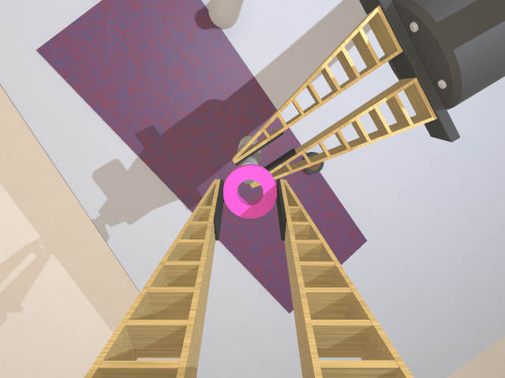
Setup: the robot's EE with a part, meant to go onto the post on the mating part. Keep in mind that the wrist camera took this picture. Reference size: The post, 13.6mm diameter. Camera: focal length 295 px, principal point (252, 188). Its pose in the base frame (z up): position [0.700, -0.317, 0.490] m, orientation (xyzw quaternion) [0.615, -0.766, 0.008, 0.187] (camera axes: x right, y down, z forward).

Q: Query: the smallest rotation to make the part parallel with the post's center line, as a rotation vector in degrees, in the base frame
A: [0, -5, 1]

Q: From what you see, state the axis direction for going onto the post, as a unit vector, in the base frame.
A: [0.00, -0.29, -0.96]

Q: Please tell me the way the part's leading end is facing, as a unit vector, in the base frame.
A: [-0.09, -0.30, -0.95]

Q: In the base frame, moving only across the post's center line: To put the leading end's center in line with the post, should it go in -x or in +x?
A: +x

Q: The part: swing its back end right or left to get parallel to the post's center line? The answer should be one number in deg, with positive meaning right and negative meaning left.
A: 1

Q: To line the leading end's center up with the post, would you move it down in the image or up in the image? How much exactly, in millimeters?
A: up, 7.3 mm

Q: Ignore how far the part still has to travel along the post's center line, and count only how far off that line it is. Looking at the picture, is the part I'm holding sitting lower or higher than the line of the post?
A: lower

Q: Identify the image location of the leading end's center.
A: (250, 189)

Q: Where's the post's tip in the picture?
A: (248, 173)

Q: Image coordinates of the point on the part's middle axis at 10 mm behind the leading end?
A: (250, 192)

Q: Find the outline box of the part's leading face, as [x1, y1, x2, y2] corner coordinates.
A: [225, 163, 275, 213]

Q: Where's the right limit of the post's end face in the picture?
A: (259, 173)

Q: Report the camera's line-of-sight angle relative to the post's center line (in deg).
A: 13°

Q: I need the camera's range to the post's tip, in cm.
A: 18.7 cm

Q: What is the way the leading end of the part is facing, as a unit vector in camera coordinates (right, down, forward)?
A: [0.02, -0.20, 0.98]

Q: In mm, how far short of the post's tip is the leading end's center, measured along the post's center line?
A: Can't tell exactly from nearly end-on: probably 7 to 27 mm. A look from the side would settle it.

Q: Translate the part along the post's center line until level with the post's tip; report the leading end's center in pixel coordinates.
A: (250, 184)
